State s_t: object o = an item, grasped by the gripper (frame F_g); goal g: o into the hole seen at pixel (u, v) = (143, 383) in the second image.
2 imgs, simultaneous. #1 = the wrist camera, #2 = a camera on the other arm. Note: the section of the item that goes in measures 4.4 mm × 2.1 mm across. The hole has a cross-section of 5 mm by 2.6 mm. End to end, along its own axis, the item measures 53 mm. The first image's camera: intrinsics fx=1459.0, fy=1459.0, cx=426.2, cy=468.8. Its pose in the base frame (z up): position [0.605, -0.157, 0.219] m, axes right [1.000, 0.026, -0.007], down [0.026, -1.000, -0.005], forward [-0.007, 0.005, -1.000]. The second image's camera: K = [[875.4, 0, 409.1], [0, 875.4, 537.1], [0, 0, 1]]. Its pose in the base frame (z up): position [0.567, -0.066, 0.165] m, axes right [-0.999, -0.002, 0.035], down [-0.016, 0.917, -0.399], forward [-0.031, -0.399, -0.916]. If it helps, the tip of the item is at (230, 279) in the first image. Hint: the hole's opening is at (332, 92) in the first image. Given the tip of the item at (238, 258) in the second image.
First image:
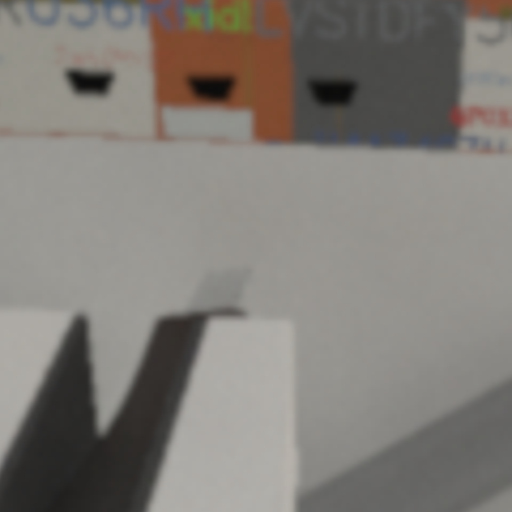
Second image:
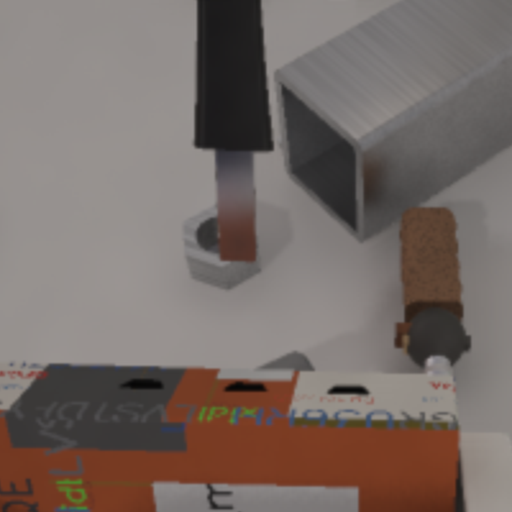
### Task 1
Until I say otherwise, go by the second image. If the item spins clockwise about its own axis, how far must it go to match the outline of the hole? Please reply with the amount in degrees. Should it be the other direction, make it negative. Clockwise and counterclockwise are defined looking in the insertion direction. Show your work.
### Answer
Across its tip, its midline runs from (219, 258) to (256, 258)
Matched to the hole, that would run from (220, 256) to (255, 260)
So it's rolled about 10° anticlockwise
=> 10
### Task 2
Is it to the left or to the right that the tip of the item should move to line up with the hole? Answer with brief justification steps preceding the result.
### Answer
Tip at (238, 258), hole at (143, 383)
Gap along the axis ≈ 10.0 mm
Pushed straight in, it lands at (244, 337)
Its miss has a component of 105.0 px to the right
Scale that way ≈ 8.55 px/mm
Offset = 105.0 / 8.55 = 12.3 mm
=> left
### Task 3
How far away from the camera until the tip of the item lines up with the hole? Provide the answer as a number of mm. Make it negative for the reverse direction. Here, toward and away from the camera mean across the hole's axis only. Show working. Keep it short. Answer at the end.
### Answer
The second image: tip at (238, 258), hole at (143, 383)
The first image: tip at (230, 279), hole at (332, 92)
Let g be the gap along the axis, d the offset away from the second image's camera, and s the offset to the right in the second image
s ≈ 12.3 mm
In the second image it looks 13.8 mm out along the axis: 0.92 g + 0.39 d - 0.02 s = 13.8
In the first image it looks 19.0 mm out along the axis: 0.32 g + 0.85 d + 0.42 s = 19.0
Solving: g = 10.0 mm, d = 12.5 mm
=> -12.5
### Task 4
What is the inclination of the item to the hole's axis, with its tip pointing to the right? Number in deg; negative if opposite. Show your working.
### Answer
Tip at (238, 258)
20 mm back along its center line: (231, 75)
If it were straight, that would be at (223, 71)
The difference has a component of 6.6 px to the right
At about 9.44 px/mm, that's 6.6 / 9.44 = 0.7 mm
Its rear end leans asin(0.7 / 20) = 2° that way, so its tip points to the left
=> -2
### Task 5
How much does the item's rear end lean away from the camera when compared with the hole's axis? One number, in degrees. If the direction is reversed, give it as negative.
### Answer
-5
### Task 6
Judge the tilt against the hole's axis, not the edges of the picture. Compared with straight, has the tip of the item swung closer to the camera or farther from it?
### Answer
farther
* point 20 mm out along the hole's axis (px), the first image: (315, 170)
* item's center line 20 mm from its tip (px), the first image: (184, 363)
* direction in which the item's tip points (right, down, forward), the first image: [0.07, -0.47, 0.88]
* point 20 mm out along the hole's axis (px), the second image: (115, 197)
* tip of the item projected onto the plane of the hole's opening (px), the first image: (244, 236)
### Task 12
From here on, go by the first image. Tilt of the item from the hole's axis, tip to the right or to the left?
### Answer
right
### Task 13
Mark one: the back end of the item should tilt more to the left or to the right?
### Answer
right
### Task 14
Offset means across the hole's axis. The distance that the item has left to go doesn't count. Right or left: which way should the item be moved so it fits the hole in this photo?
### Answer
right
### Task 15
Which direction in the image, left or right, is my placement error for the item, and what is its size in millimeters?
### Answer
Left, 4.6 mm
